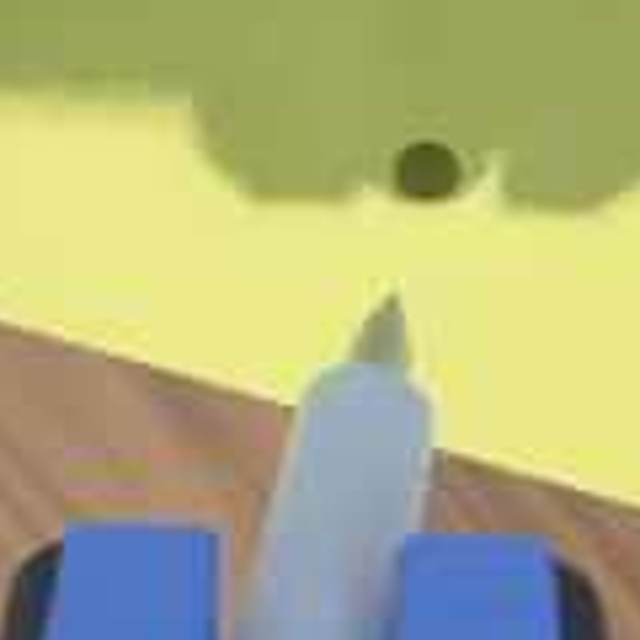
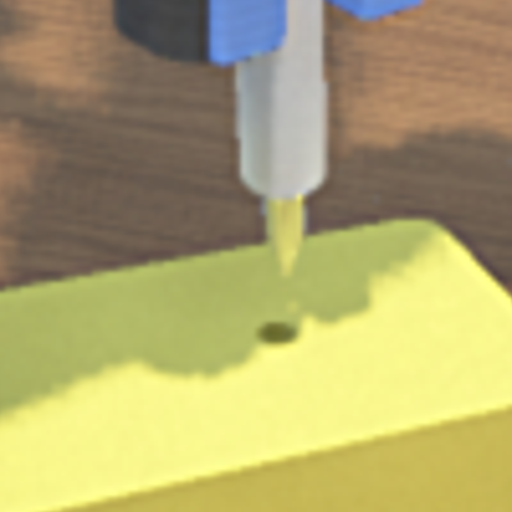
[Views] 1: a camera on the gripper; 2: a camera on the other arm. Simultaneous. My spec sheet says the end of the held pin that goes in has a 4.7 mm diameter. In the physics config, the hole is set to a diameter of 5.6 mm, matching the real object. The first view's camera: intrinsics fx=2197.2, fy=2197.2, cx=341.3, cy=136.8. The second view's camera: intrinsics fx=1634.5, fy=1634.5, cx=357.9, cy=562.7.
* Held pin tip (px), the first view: (394, 293)
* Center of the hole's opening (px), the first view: (426, 173)
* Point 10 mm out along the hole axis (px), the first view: (428, 235)
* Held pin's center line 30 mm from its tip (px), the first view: (335, 556)
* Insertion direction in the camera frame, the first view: [0.02, -0.47, 0.88]
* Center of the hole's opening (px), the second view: (277, 333)
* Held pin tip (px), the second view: (286, 275)
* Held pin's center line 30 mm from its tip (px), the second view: (279, 66)
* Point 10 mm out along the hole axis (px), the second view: (279, 268)
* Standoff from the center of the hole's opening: 12 mm
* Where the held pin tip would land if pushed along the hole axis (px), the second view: (283, 353)
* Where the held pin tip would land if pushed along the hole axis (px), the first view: (394, 216)

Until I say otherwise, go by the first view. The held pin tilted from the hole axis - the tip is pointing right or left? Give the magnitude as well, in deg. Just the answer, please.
Right, 7°

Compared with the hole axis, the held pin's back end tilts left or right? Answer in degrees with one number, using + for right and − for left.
-7

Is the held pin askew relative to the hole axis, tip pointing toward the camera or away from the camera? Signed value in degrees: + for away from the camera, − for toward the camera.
-3

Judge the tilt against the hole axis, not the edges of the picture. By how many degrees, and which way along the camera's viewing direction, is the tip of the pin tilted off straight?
3° toward the camera

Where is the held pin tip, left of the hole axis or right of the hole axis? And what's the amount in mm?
Left, 3 mm

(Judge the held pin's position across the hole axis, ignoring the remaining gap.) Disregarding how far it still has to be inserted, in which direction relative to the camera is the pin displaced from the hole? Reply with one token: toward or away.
away

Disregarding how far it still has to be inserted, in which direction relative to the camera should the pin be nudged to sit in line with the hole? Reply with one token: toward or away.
toward
